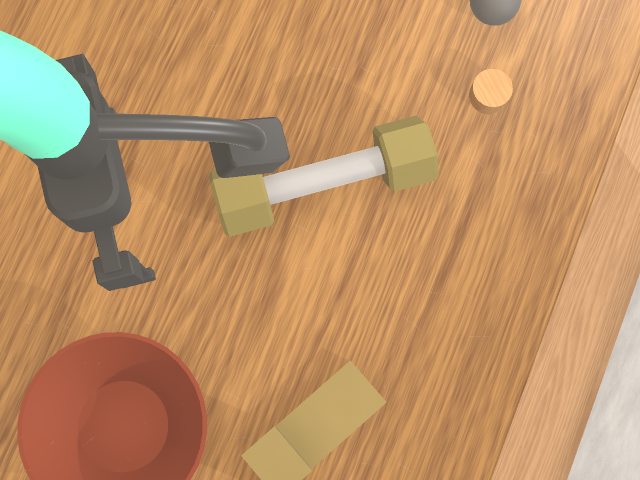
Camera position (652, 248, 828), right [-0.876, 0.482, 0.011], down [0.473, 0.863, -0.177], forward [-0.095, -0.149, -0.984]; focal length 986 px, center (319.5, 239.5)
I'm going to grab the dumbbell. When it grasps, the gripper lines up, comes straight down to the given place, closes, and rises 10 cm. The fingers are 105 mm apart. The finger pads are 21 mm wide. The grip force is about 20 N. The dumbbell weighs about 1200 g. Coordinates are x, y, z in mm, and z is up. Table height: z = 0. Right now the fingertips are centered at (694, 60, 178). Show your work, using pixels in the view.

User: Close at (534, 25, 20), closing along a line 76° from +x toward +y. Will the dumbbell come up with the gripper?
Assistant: Open fingertips: (289, 58) and (320, 173)
Their height above the table: 20 mm
Way in: a finger hits the dumbbell at (334, 169).
Answer: No
